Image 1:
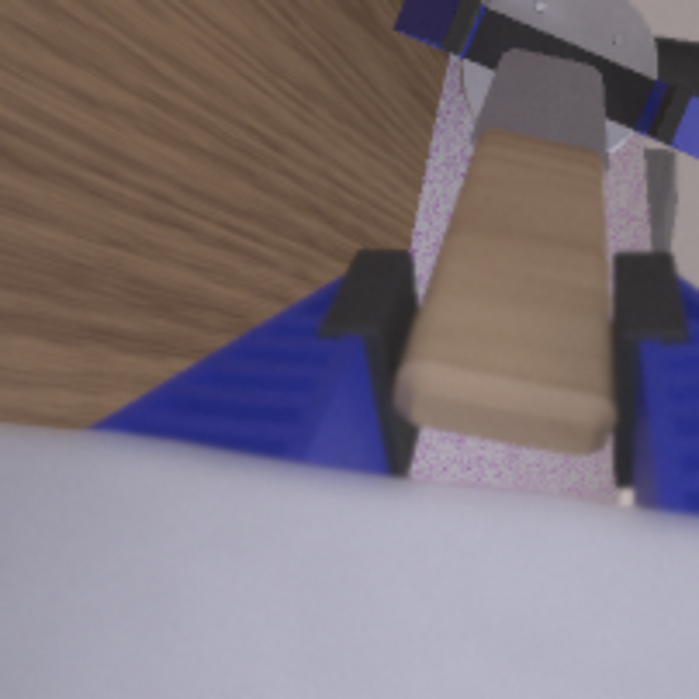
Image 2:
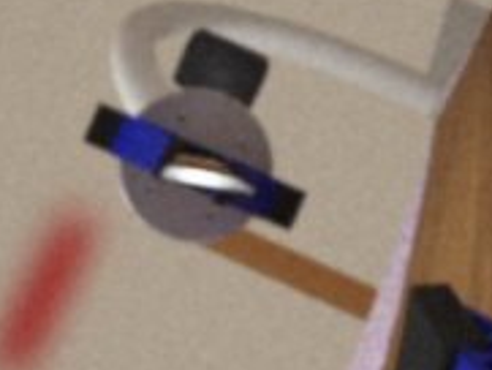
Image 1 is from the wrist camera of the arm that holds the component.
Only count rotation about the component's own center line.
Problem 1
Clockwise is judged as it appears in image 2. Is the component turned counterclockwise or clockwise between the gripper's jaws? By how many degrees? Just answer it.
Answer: Counterclockwise, 13°
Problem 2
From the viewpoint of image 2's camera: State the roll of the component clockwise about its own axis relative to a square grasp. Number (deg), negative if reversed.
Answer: -13
